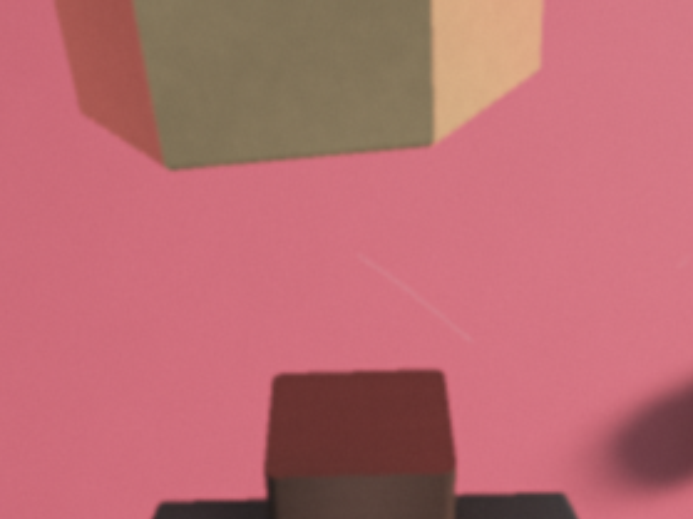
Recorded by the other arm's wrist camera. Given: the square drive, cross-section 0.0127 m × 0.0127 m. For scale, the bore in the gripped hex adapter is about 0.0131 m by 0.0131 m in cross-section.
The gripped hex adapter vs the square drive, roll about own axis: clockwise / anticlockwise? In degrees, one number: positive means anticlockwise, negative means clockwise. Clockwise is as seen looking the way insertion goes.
0
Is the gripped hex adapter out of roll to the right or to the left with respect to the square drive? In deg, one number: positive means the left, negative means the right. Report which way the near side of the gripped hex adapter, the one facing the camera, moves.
0
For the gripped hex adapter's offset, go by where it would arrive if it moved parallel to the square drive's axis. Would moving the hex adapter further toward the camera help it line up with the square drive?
Yes
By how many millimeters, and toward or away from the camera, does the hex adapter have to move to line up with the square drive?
2.9 mm toward the camera.
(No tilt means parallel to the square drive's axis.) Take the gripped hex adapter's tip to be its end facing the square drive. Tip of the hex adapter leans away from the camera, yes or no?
No
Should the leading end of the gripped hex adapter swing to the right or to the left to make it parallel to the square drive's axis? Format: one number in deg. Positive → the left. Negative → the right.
3
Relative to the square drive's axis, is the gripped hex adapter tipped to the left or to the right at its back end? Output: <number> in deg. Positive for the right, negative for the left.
-3
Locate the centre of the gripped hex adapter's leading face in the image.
x=306, y=96
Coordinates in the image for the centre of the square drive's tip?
x=359, y=419
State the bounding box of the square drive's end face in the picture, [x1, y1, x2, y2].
[262, 368, 458, 477]
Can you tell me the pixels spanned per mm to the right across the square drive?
14.5
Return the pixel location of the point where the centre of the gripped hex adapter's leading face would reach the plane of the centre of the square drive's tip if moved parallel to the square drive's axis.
x=321, y=398
